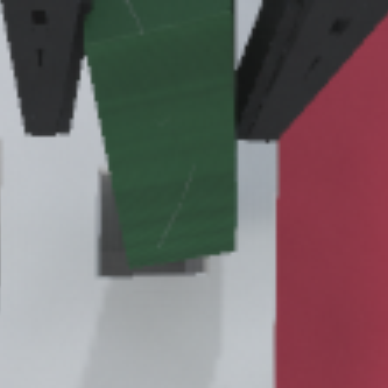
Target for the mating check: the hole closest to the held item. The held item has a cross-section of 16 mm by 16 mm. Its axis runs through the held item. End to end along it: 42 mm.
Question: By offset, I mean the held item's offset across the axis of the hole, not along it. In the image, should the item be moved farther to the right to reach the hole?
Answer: No
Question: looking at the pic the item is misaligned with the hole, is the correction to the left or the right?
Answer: to the left
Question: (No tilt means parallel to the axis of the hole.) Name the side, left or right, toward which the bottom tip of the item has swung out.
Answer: right
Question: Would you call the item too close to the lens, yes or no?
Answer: Yes
